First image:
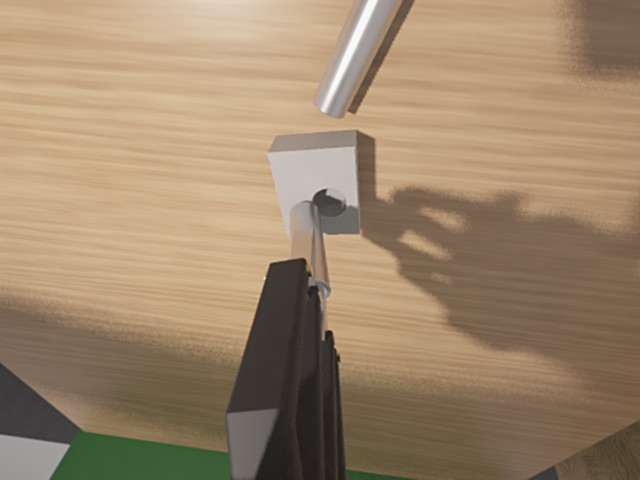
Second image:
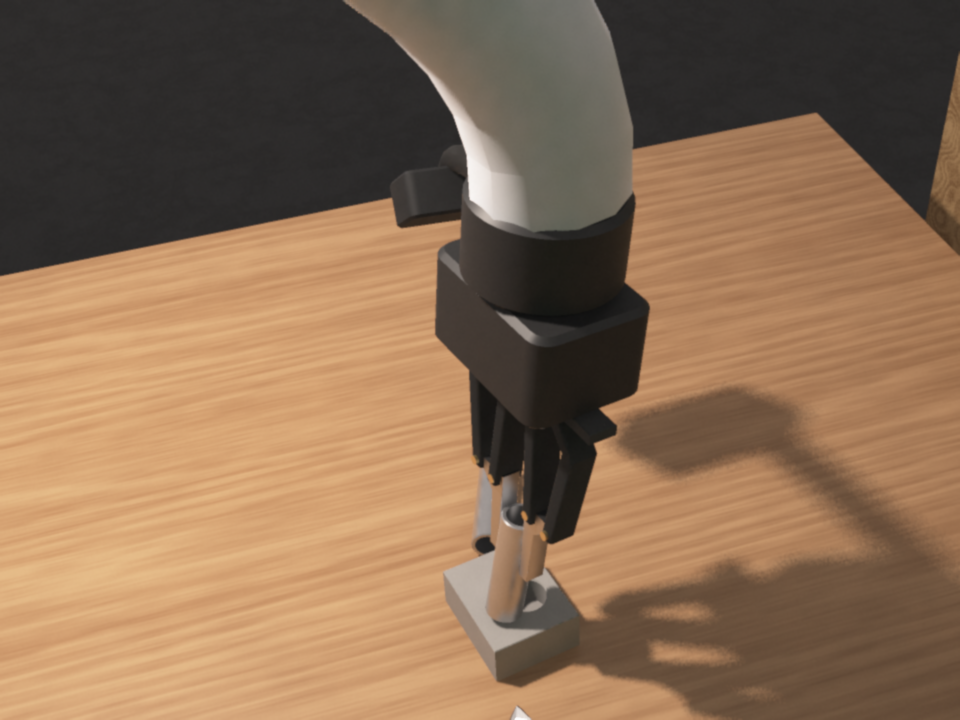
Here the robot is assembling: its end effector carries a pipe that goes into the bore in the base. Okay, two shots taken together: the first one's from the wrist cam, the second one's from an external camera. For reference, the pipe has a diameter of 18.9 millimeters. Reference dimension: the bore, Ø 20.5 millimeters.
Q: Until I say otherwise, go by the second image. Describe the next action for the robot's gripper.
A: Tilt the pipe's tail end 10° to the left and 5° toward the viewer, pivoting on its leading end. Shift the pipe 12 mm to the right and 11 mm away from the viewer. Then slide it straight in.
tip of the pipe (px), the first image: [304, 215]
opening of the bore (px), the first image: [329, 204]
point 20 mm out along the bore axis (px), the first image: [326, 224]
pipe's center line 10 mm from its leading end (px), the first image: [305, 225]
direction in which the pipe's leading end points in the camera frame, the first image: [-0.08, -0.63, 0.77]
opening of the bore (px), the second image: [526, 594]
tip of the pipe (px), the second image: [503, 608]
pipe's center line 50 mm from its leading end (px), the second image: [517, 534]
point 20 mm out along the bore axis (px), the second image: [525, 568]
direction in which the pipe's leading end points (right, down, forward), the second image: [-0.12, 0.81, 0.57]
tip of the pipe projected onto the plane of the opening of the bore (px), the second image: [504, 613]
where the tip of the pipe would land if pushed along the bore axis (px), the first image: [305, 211]
